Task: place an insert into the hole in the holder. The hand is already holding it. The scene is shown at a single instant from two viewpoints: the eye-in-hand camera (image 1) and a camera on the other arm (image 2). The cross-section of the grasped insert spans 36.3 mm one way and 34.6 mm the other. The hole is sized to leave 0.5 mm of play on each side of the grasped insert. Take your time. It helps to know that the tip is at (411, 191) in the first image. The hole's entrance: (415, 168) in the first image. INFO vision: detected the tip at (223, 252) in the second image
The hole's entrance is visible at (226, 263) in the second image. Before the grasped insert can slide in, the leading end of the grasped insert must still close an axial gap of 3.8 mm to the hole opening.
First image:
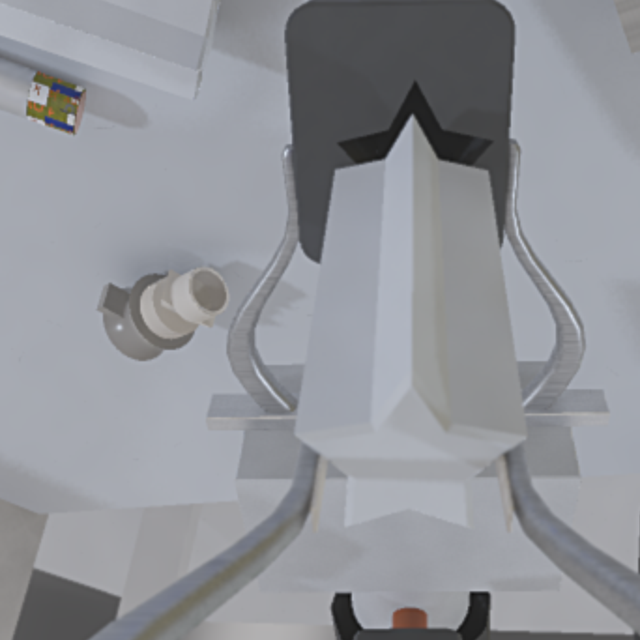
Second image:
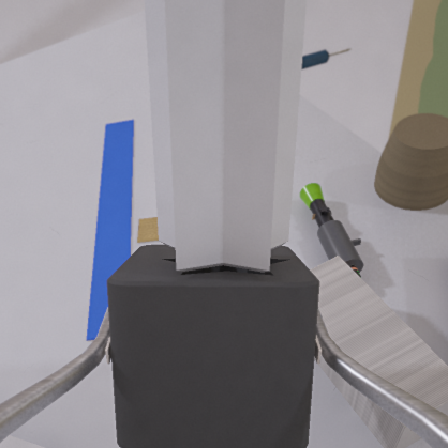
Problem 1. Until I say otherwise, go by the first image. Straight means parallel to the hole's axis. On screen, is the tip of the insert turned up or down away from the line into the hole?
up

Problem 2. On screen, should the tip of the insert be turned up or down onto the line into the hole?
down

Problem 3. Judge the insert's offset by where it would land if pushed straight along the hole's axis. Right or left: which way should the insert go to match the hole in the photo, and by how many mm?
Right, 1 mm

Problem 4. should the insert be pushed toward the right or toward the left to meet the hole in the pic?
toward the right

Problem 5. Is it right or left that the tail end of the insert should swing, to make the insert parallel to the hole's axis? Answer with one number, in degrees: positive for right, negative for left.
+0.1

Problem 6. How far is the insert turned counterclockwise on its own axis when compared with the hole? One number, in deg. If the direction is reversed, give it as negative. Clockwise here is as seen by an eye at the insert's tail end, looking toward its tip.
-0.9

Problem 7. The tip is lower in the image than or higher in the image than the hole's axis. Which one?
lower

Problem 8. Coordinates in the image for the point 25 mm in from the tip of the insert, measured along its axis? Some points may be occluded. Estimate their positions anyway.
(411, 242)

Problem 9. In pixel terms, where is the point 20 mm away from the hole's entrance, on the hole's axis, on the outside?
(415, 188)

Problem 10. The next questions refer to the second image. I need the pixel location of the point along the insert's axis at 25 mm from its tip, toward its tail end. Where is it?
(223, 156)

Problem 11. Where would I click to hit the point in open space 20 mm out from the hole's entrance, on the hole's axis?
(227, 189)

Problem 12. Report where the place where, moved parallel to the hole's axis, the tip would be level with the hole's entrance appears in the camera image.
(223, 266)

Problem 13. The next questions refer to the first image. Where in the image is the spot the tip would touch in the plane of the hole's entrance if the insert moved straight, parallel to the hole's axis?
(411, 187)
